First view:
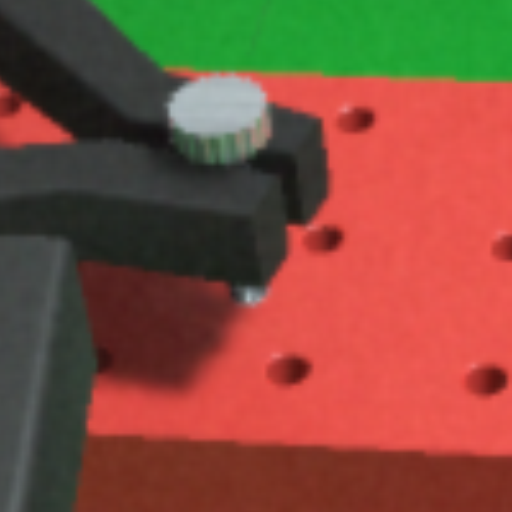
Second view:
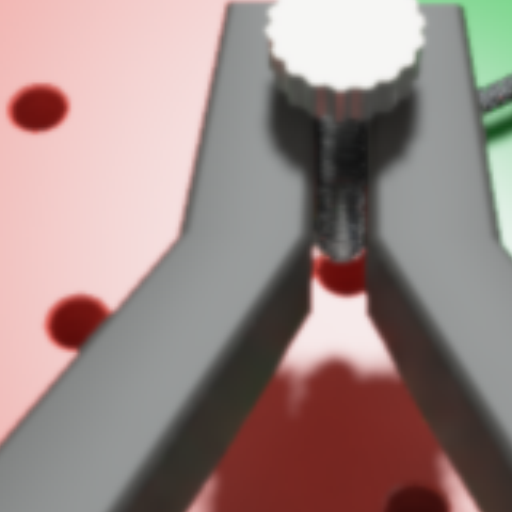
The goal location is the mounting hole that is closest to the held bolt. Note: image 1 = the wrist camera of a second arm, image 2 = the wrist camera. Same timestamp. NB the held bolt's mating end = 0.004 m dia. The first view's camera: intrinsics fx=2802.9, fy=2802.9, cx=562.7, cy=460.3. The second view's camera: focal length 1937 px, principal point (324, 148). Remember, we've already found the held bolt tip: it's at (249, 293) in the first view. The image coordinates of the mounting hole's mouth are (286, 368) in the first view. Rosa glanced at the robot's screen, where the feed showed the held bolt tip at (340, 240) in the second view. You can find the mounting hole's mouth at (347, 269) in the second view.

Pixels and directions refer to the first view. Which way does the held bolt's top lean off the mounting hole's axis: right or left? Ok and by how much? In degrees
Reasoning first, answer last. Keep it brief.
Bottom at (249, 293)
20 mm back along its center line: (223, 139)
If it were straight, that would be at (224, 139)
The difference has a component of 1.1 px left
At about 10.42 px/mm, that's 1.1 / 10.42 = 0.1 mm
Its top leans asin(0.1 / 20) = 0° that way
So: 0°
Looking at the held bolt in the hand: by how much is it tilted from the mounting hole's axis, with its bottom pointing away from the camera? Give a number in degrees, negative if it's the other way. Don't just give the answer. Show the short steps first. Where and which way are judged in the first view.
Bottom at (249, 293)
20 mm back along its center line: (223, 139)
If it were straight, that would be at (224, 139)
The difference has a component of 0.2 px away from the camera
At about 6.43 px/mm, that's 0.2 / 6.43 = 0.0 mm
Its top leans asin(0.0 / 20) = 0° that way
So: 0
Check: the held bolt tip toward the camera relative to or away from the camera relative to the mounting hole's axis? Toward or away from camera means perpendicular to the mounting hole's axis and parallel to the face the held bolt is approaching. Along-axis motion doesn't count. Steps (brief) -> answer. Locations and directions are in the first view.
The first view: bottom at (249, 293), mounting hole at (286, 368)
The second view: bottom at (340, 240), mounting hole at (347, 269)
Let g be the gap along the axis, d the offset away from the first view's camera, and s the offset to the right in the first view
s ≈ -2.5 mm
In the first view it looks 8.1 mm out along the axis: 0.73 g + 0.68 d = 8.1
In the second view it looks 2.1 mm out along the axis: 0.54 g - 0.45 d + 0.71 s = 2.1
Solving: g = 9.0 mm, d = 2.2 mm
So: Away
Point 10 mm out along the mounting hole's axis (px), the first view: (275, 296)
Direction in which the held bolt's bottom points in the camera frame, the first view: [0.05, 0.70, 0.71]
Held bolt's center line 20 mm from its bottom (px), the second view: (344, 67)
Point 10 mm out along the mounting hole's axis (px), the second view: (349, 195)
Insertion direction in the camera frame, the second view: [-0.01, 0.59, 0.81]
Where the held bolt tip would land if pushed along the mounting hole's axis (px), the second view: (339, 306)
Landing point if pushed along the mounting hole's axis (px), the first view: (260, 358)
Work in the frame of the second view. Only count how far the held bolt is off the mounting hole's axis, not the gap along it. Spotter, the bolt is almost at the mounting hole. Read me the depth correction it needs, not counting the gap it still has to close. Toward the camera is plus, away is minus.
-3.3 mm
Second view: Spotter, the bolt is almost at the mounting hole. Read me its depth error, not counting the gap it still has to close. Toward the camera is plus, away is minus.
+3.3 mm
